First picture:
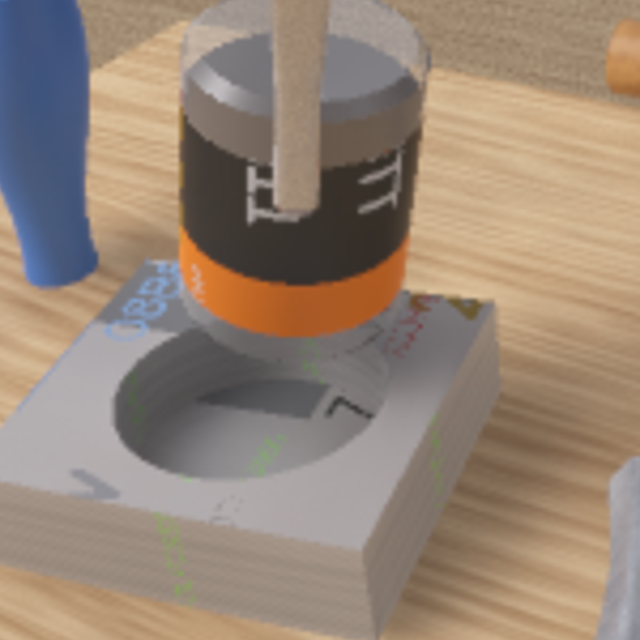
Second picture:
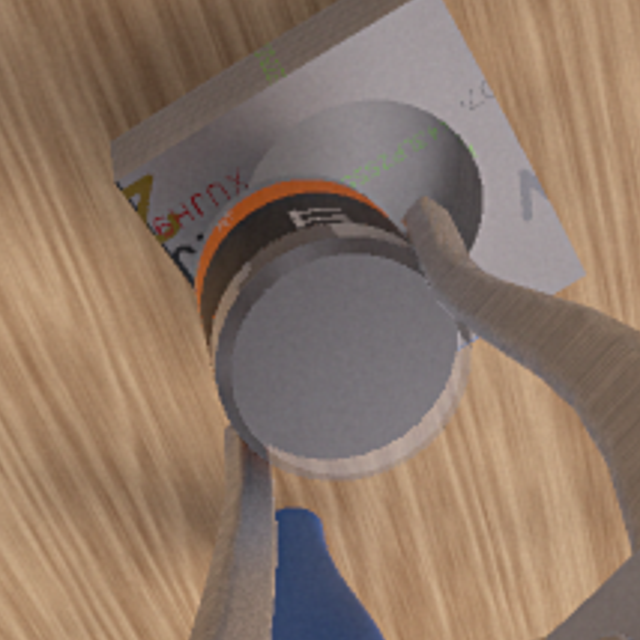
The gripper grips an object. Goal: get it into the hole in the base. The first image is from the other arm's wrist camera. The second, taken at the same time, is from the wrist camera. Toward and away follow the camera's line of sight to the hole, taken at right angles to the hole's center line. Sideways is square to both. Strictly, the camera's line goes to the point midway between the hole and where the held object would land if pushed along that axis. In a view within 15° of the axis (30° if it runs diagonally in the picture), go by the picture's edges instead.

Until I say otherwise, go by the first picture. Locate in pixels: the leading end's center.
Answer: [291, 294]
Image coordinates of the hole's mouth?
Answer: [249, 390]
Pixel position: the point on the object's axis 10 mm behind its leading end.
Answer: [293, 247]
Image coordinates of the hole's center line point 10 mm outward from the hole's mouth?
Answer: [240, 338]
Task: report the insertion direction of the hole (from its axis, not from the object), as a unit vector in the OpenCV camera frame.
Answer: [0.01, 0.82, 0.57]
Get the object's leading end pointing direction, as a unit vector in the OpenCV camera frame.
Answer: [-0.17, 0.73, 0.66]
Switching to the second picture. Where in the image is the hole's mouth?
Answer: [364, 216]
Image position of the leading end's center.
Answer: [297, 273]
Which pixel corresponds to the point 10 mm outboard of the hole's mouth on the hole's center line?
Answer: [377, 241]
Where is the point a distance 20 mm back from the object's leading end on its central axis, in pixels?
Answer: [315, 306]
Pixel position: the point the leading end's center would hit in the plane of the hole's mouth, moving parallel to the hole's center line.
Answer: [288, 249]
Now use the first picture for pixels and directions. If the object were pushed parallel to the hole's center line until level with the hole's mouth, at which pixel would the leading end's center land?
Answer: [297, 340]
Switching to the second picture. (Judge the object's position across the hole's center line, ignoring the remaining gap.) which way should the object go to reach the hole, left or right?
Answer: right
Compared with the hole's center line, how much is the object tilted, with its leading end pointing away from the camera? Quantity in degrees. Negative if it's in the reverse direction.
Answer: 13
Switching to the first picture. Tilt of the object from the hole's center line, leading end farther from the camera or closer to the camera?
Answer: Farther
